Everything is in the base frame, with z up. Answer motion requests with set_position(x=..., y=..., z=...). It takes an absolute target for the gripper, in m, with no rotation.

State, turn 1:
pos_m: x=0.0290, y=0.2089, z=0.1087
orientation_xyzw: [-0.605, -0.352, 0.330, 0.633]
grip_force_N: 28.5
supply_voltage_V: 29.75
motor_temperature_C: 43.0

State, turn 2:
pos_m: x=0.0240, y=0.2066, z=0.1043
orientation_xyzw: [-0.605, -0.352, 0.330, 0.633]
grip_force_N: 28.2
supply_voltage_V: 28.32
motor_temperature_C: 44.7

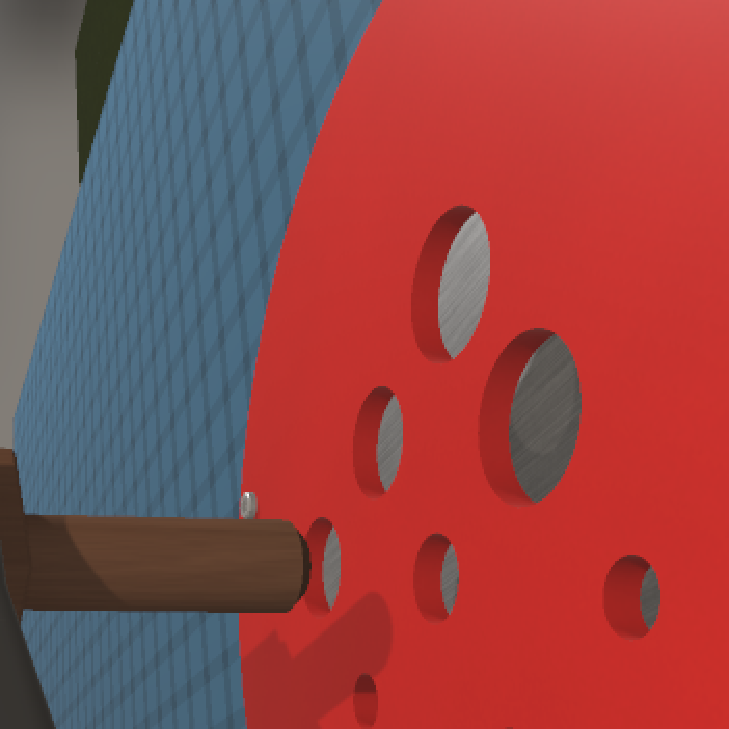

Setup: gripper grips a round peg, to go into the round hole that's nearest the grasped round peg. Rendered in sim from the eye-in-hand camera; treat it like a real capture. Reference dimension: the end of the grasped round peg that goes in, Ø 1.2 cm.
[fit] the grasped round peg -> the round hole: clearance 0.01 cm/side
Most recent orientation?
[-0.605, -0.352, 0.330, 0.633]
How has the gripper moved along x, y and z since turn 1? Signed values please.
x=-0.0050, y=-0.0023, z=-0.0044
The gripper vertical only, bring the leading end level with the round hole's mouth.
set_position(x=0.0240, y=0.2066, z=0.0835)
